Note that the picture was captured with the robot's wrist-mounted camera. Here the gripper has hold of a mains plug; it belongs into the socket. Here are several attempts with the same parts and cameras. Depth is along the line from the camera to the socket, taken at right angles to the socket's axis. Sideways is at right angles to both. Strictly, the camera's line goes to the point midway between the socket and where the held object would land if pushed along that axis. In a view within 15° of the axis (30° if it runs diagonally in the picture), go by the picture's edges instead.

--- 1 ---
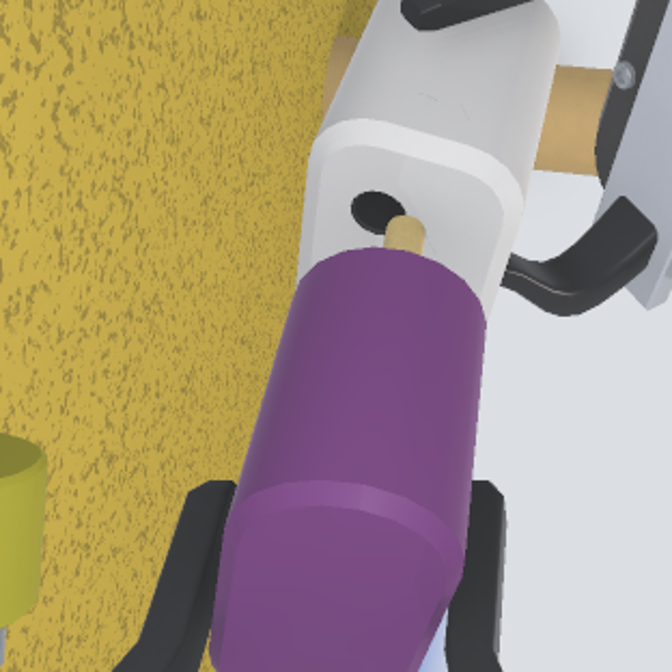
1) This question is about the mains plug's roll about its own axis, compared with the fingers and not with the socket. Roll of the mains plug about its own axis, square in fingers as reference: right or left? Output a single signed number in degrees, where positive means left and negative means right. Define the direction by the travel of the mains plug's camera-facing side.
-19

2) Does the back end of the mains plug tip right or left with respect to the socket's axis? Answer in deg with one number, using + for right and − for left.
+5
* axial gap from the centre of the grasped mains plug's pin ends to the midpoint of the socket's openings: 0.002 m

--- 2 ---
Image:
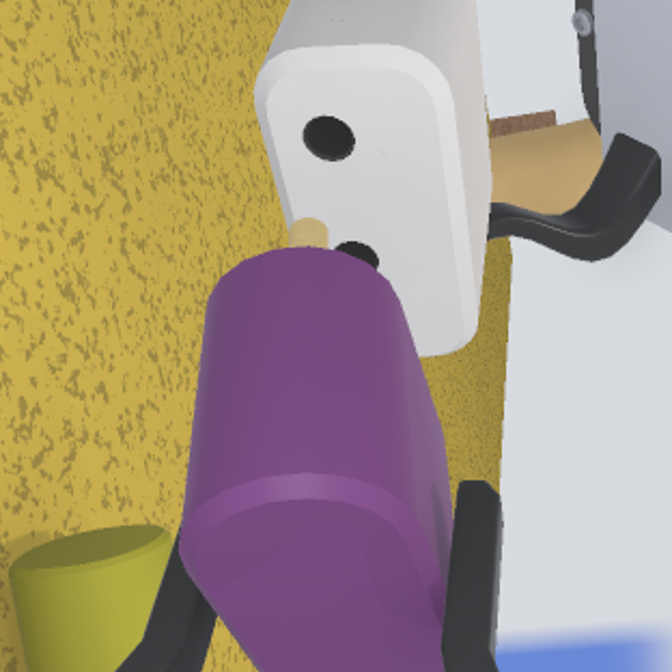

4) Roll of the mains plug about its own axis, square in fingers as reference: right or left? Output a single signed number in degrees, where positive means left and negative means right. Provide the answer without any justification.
+6

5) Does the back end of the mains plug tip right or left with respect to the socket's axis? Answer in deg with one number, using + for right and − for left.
+10
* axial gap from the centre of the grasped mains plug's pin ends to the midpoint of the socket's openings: 0.016 m

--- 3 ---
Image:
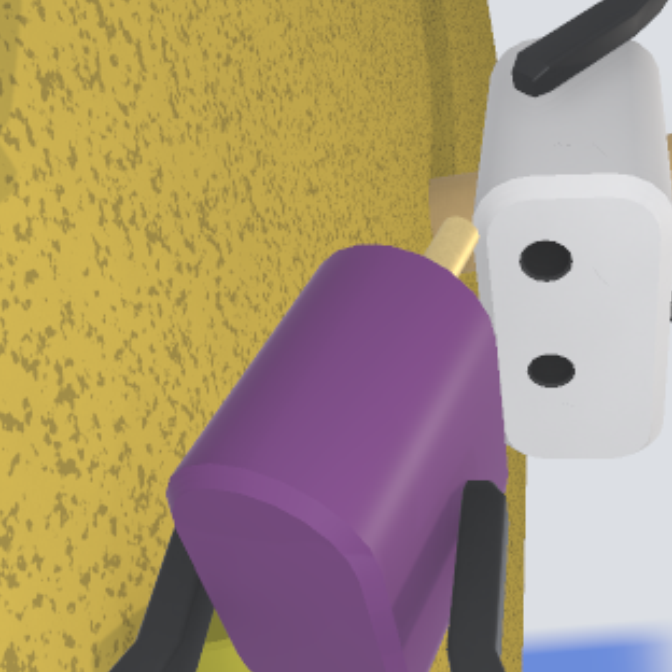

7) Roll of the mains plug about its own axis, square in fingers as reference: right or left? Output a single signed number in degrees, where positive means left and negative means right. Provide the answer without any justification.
-1

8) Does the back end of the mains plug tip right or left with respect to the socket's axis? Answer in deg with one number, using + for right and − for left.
-16
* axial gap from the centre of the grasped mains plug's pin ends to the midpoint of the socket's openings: 0.007 m

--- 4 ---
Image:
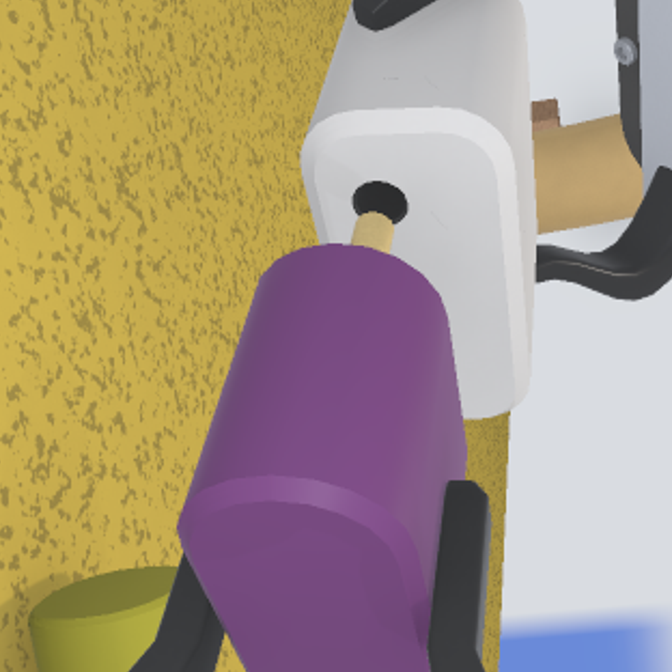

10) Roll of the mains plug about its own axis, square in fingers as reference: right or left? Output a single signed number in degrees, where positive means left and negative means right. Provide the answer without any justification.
0

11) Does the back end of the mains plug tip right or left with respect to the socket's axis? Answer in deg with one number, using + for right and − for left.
0
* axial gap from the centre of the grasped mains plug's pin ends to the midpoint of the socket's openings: 0.004 m

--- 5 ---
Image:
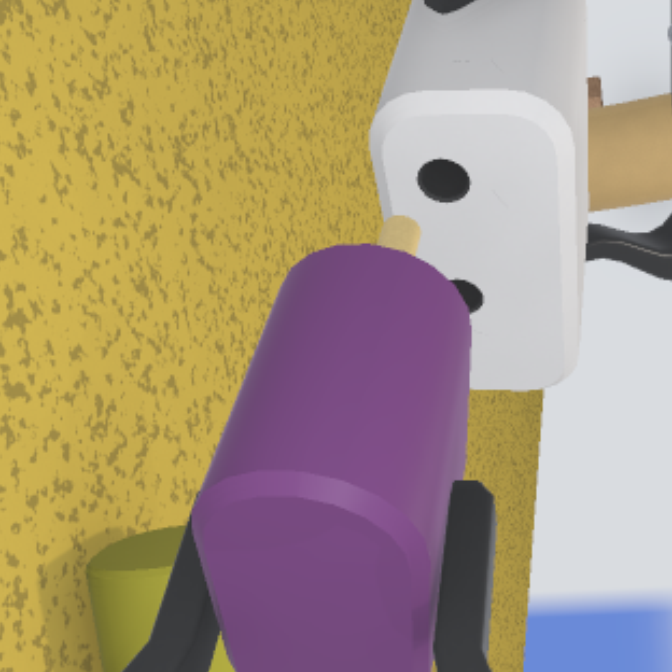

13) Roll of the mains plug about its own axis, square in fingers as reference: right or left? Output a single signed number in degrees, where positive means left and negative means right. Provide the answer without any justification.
-7

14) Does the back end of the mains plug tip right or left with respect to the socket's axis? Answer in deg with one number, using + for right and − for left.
-1
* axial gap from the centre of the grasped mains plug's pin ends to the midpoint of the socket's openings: 0.011 m

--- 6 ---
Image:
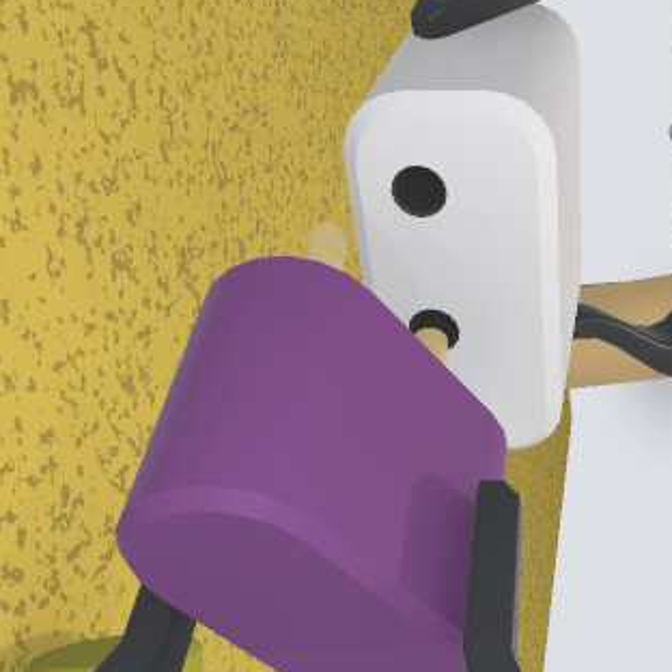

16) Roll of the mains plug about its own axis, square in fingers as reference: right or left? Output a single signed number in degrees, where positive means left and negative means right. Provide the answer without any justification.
+30

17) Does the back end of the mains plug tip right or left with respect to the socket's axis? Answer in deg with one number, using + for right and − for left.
+8
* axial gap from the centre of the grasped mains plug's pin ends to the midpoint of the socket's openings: 0.003 m
